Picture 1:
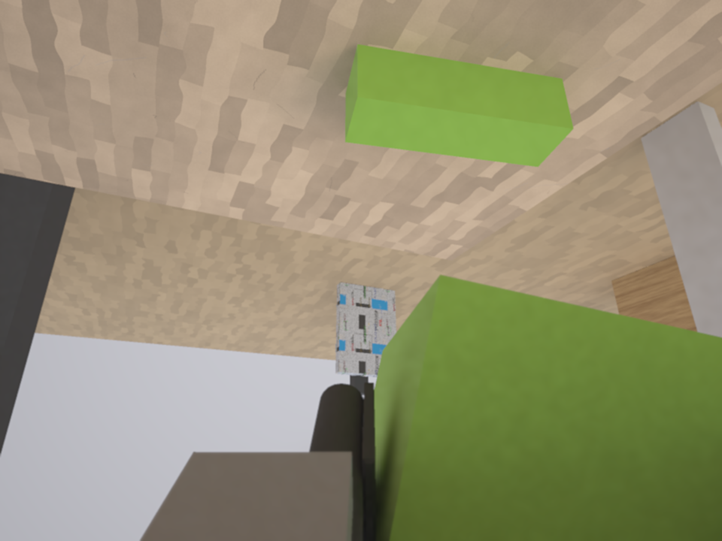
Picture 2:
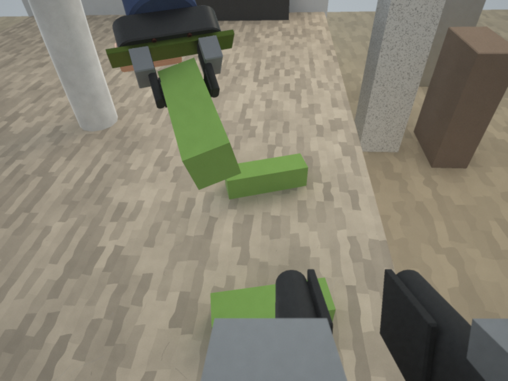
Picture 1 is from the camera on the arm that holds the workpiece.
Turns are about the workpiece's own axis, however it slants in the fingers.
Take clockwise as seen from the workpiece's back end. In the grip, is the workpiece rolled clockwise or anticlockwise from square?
Clockwise
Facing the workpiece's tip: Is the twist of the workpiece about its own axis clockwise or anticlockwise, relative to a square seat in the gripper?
Anticlockwise
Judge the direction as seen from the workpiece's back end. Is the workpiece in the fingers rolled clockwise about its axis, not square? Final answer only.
Yes
